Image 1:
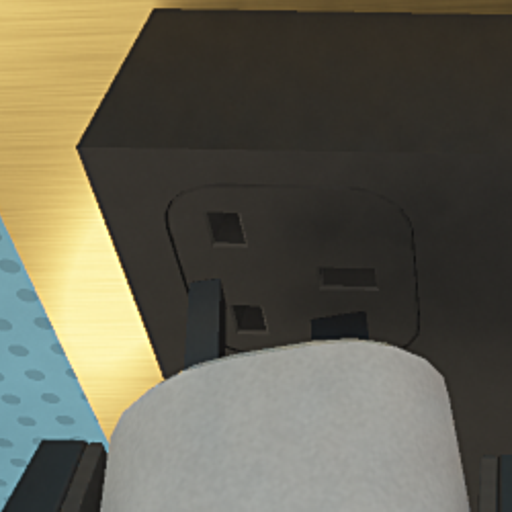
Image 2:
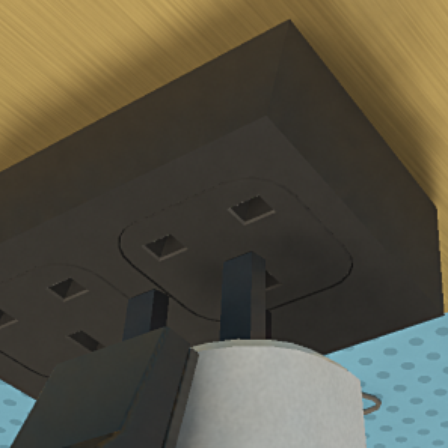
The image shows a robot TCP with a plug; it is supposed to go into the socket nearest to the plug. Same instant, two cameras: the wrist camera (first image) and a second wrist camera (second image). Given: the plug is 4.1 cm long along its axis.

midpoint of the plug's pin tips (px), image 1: (287, 329)
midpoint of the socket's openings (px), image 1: (299, 278)
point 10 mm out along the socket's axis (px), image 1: (285, 334)
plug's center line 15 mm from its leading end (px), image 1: (290, 424)
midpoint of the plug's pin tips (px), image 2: (228, 294)
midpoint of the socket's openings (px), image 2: (236, 256)
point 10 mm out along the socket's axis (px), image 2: (227, 298)
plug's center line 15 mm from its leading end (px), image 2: (224, 373)
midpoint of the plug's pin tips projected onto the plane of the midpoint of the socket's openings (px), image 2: (237, 256)
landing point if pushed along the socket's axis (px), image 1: (299, 278)

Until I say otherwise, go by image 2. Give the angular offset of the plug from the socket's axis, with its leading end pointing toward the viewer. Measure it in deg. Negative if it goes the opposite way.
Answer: 9

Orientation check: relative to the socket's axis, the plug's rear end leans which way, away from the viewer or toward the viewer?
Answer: away

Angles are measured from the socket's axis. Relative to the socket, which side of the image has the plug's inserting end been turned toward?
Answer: Left

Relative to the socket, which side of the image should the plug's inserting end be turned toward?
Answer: Right

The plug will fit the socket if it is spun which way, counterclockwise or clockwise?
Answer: counterclockwise

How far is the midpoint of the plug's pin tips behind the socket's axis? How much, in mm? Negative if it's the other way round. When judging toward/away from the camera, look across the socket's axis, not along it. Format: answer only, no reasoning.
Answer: 0.0

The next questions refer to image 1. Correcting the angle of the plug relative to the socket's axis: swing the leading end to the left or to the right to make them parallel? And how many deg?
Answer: right, 13 degrees

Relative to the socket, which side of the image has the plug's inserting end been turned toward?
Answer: Left
